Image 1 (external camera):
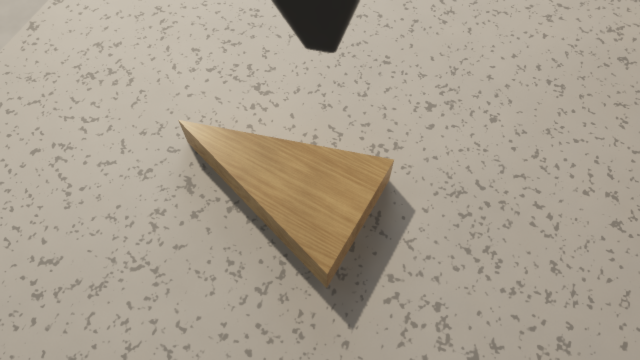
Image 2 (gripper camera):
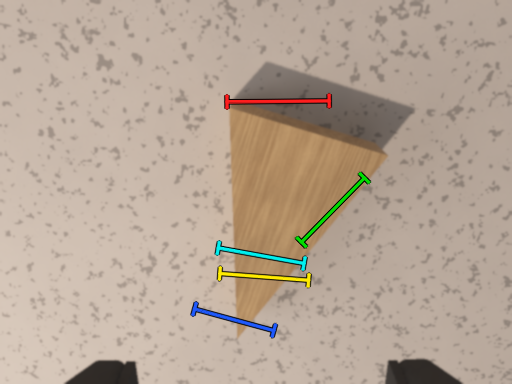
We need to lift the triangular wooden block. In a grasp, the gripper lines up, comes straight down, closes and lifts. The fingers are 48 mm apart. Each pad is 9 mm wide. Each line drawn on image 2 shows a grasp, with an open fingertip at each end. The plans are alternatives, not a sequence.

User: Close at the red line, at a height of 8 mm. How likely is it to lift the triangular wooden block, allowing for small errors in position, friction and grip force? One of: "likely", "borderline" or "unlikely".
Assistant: unlikely

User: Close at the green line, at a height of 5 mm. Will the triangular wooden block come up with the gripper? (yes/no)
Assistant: no
